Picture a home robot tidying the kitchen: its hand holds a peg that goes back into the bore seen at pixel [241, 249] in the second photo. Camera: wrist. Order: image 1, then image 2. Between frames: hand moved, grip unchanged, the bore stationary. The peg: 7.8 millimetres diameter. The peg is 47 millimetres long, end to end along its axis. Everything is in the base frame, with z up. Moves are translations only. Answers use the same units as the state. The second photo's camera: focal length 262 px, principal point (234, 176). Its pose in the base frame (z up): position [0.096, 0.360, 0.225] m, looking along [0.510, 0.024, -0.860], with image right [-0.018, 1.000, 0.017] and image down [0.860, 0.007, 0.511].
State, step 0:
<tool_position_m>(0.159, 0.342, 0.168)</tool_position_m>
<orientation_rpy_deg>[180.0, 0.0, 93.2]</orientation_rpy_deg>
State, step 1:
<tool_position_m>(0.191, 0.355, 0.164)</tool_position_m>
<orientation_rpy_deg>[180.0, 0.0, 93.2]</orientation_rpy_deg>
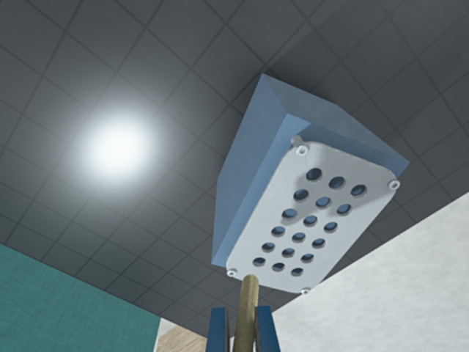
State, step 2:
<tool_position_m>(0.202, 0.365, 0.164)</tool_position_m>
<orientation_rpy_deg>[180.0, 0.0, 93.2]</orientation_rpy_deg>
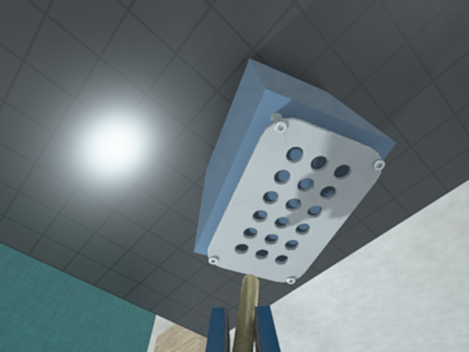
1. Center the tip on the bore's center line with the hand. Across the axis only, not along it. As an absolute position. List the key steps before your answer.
Now at (0.202, 0.365, 0.164)
Move by (0.006, -0.003, 0.000)
x: 0.202 + 0.006 = 0.208
y: 0.365 - 0.003 = 0.362
z: 0.164 + 0.000 = 0.164
Answer: (0.208, 0.362, 0.164)
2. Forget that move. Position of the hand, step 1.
(0.191, 0.355, 0.164)
